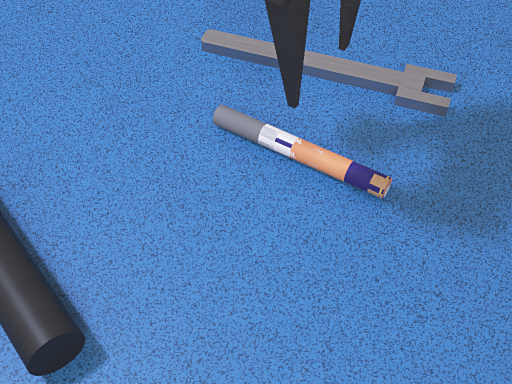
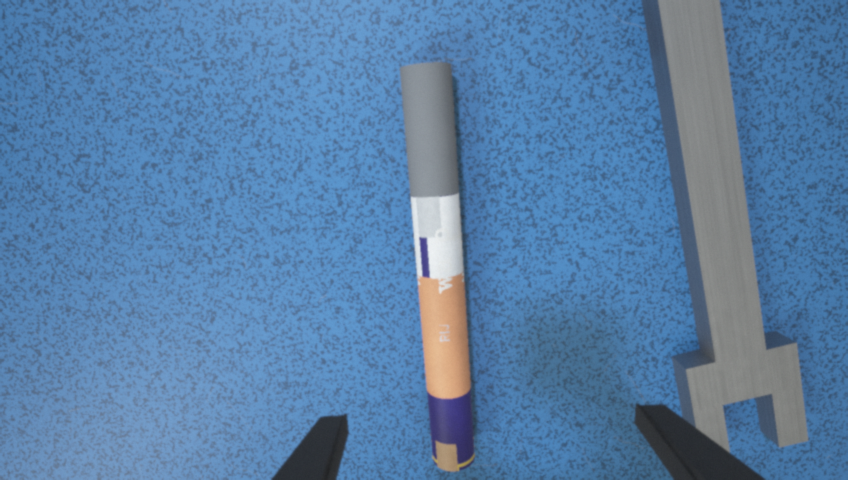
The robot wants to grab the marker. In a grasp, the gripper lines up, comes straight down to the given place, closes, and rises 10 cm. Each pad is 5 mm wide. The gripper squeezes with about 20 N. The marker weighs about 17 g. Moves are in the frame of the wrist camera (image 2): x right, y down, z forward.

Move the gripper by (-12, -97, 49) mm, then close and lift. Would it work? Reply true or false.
false
